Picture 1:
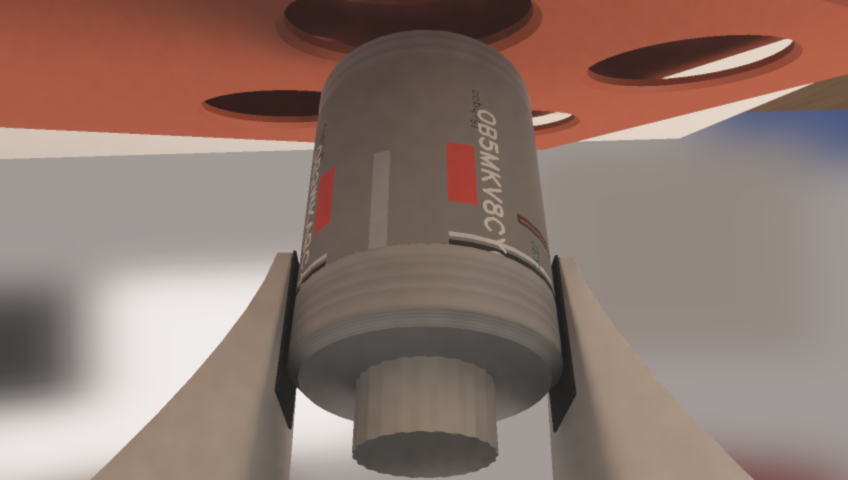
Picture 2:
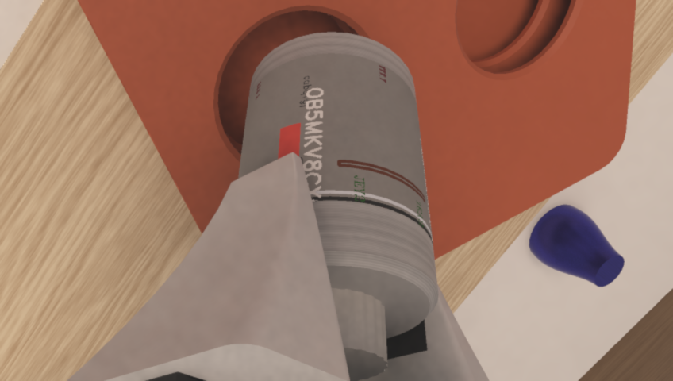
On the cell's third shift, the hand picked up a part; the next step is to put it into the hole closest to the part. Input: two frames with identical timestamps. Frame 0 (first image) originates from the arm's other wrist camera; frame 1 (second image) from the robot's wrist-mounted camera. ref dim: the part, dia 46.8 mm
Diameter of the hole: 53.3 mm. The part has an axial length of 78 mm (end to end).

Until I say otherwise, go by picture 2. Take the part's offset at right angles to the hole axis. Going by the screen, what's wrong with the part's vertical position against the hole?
It's high
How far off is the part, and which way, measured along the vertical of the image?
6.7 mm toward the top
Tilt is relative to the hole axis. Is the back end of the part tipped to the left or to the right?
left
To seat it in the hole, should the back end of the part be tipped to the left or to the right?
right
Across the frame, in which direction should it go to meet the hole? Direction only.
left
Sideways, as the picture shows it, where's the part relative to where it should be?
Too far right
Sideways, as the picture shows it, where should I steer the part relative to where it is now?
Further left
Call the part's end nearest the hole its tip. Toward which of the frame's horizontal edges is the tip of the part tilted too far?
Toward the top edge
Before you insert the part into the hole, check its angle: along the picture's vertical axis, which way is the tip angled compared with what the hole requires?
Up
